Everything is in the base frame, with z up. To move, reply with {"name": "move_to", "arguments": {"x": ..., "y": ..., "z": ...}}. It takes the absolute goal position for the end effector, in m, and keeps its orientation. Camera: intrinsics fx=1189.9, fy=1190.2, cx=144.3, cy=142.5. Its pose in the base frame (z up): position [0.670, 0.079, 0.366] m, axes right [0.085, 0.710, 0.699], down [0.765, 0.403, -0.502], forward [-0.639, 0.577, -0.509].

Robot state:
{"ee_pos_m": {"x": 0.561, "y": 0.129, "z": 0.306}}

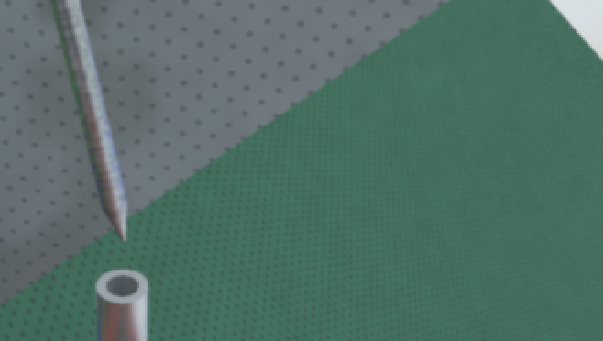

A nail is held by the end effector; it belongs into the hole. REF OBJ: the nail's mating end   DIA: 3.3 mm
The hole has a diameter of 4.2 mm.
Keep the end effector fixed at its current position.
{"name": "move_to", "arguments": {"x": 0.561, "y": 0.129, "z": 0.306}}
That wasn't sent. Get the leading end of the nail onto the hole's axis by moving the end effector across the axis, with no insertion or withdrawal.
{"name": "move_to", "arguments": {"x": 0.559, "y": 0.129, "z": 0.306}}
